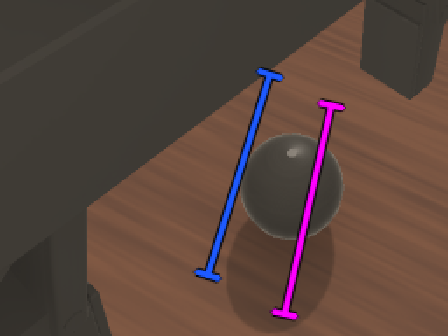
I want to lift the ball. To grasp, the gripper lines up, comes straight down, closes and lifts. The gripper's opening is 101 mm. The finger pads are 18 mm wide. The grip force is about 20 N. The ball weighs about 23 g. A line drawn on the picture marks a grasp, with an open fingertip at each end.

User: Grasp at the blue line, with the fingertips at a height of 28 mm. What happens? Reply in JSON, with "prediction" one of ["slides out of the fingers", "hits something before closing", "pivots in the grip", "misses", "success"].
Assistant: {"prediction": "slides out of the fingers"}
